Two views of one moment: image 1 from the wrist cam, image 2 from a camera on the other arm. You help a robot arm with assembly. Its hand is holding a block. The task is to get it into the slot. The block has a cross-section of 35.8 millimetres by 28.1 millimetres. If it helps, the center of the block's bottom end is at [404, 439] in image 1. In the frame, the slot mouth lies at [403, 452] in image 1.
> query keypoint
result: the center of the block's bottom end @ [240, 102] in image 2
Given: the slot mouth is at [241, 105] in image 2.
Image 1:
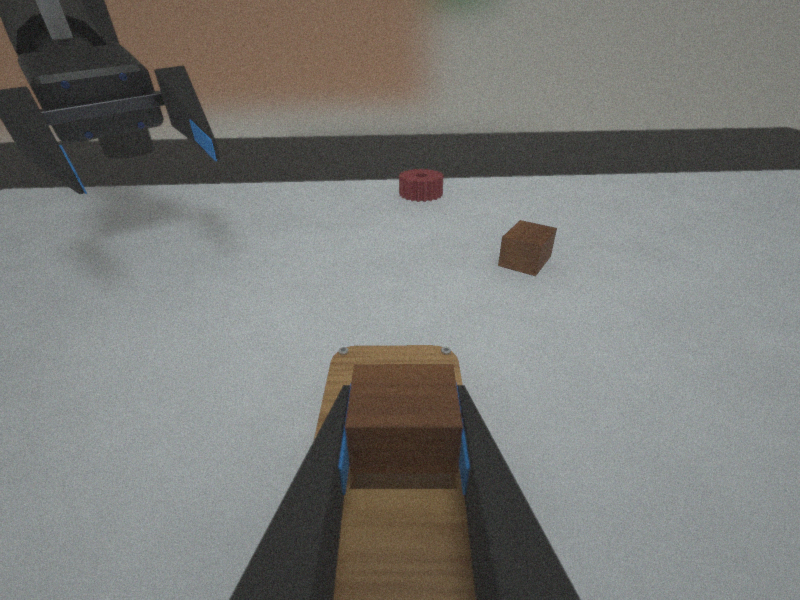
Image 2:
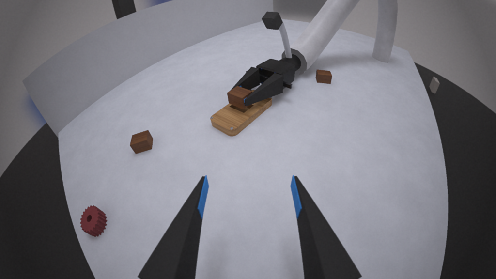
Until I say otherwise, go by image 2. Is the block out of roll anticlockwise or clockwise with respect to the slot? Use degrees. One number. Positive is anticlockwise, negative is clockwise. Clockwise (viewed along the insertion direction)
0
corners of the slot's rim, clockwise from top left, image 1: [357, 421], [449, 421], [457, 489], [349, 489]
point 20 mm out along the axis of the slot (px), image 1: [403, 415]
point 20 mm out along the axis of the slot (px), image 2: [240, 96]
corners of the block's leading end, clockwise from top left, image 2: [228, 103], [238, 96], [253, 102], [243, 109]
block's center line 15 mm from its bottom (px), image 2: [240, 95]
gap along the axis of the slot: 7.2 mm
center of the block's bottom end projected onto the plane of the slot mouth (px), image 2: [241, 105]
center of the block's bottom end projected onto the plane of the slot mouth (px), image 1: [404, 451]
